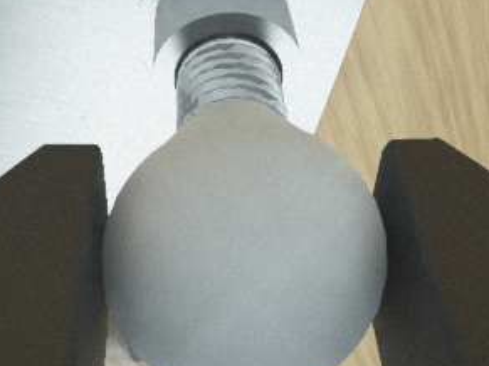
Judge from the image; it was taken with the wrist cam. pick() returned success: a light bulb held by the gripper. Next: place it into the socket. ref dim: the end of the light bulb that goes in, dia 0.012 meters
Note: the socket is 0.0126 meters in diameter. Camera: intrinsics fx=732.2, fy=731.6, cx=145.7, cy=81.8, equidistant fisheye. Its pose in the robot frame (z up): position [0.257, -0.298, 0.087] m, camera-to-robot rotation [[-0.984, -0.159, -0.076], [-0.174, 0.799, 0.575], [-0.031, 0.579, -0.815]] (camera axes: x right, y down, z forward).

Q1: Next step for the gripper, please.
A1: It's lined up and straight, so push it straight in.
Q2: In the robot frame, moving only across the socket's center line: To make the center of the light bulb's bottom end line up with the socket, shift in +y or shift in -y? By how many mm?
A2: 0 mm
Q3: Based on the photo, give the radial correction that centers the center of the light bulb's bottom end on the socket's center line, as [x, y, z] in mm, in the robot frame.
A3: [-0.1, 0.0, 0.0]
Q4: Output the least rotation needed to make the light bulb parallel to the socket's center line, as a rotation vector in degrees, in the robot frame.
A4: [0, 0, 0]
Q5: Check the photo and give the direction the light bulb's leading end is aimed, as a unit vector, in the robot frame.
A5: [0.00, -0.01, -1.00]
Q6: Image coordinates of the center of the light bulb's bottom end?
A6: (227, 79)
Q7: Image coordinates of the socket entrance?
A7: (228, 78)
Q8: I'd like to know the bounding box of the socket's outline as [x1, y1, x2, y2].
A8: [173, 31, 283, 121]
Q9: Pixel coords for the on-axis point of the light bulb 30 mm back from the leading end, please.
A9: (246, 290)
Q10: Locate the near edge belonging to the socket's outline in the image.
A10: (223, 31)
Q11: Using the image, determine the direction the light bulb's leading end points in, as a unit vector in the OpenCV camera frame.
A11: [0.03, -0.59, 0.81]
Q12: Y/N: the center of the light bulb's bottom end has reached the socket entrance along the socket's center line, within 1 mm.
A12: Yes
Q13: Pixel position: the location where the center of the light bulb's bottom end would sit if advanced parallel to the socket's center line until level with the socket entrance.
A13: (227, 78)
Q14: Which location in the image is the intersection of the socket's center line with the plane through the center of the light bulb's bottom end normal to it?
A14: (228, 79)
